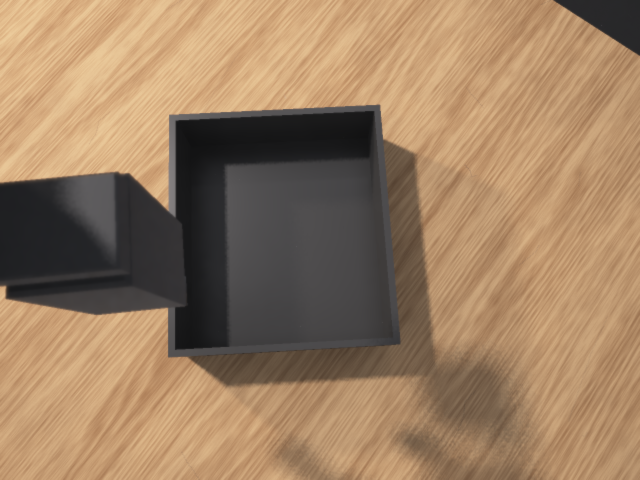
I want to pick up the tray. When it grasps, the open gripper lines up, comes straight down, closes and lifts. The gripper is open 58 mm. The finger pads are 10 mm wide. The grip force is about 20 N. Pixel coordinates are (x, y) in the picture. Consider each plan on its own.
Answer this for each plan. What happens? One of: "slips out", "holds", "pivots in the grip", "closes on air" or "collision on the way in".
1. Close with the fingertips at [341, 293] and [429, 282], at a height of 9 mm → holds
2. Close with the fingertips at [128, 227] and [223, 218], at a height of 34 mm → holds
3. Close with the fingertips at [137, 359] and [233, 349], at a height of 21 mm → collision on the way in
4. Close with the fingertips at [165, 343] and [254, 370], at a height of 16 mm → slips out
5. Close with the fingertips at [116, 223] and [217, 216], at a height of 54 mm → closes on air
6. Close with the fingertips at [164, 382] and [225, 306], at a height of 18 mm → holds
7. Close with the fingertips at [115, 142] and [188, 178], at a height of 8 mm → collision on the way in
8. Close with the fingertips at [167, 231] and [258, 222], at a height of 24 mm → holds
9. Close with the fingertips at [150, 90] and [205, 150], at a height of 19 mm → holds
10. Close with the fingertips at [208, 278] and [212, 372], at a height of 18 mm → holds
